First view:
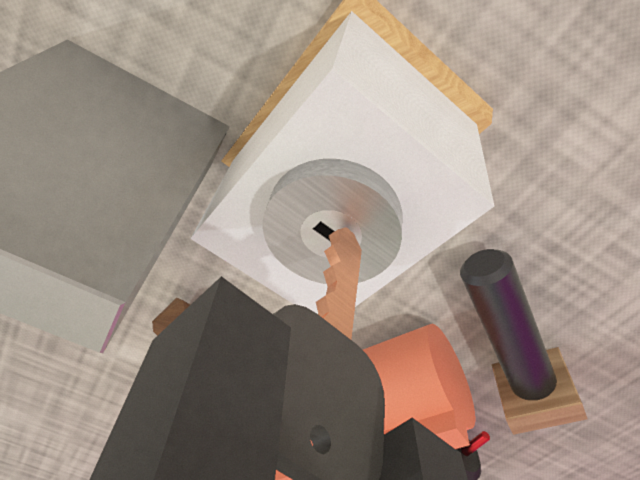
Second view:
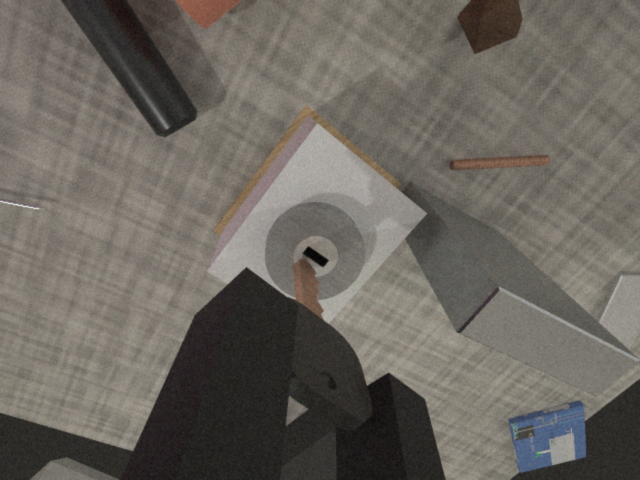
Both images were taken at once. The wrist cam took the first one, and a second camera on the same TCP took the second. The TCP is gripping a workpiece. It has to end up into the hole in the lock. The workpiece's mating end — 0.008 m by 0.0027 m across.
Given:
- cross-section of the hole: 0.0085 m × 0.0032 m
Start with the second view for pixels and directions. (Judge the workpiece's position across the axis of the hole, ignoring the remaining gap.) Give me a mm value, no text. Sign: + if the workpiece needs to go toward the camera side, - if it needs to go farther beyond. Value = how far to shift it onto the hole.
1.4
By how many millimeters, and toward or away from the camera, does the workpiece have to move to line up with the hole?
1.4 mm toward the camera.
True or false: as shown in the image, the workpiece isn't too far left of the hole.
False
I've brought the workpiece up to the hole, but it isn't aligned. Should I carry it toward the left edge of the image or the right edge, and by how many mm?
The right edge, 3.8 mm
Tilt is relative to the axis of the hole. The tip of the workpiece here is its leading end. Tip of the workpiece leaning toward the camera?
Yes
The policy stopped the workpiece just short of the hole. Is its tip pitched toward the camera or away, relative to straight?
Its tip is pitched toward the camera.
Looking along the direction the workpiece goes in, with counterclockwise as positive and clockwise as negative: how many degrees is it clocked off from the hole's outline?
-5°
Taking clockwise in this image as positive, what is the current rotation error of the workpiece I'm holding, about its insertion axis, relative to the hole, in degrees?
+5°
